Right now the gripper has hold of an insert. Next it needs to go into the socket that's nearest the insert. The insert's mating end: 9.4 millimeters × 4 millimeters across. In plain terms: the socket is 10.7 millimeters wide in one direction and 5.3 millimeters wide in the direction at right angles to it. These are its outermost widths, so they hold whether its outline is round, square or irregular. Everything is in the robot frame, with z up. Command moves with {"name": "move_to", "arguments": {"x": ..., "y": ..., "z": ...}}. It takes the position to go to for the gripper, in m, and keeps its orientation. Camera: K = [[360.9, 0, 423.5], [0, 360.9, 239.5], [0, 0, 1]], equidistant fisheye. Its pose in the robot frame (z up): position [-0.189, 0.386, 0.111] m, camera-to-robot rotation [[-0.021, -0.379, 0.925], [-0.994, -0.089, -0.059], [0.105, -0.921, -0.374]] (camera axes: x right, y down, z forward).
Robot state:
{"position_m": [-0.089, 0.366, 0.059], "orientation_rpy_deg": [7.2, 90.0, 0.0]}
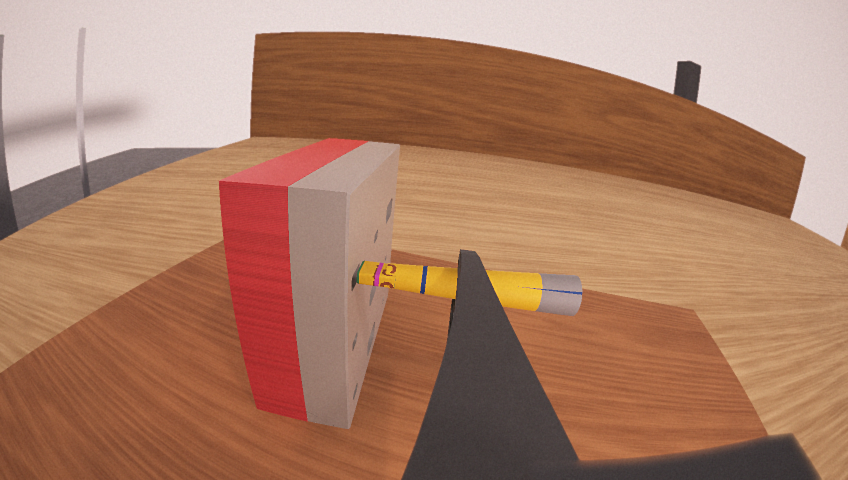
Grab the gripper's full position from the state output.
[-0.089, 0.366, 0.059]
